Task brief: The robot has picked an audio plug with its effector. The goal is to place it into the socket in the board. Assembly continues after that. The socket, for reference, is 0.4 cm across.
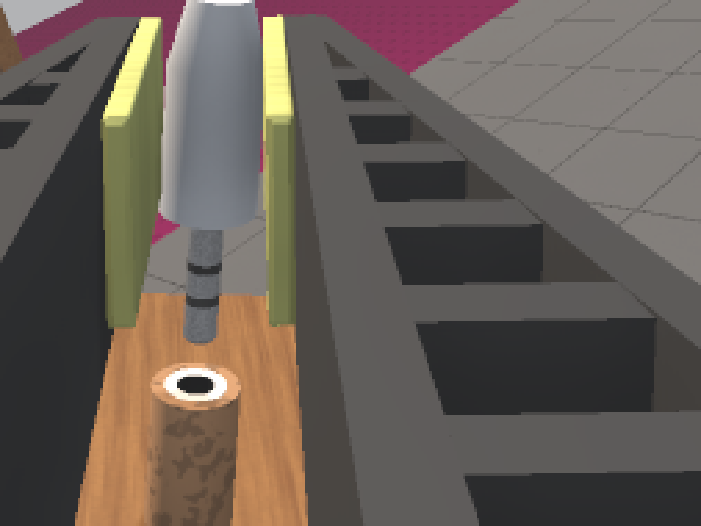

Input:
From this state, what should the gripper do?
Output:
It's lined up and straight, so guide it straight in.
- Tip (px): (199, 338)
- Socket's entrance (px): (196, 385)
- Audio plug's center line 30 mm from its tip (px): (217, 57)
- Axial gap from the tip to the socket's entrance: 5.1 mm
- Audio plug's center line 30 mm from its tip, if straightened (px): (217, 57)
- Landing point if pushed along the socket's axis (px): (196, 385)
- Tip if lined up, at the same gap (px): (199, 338)
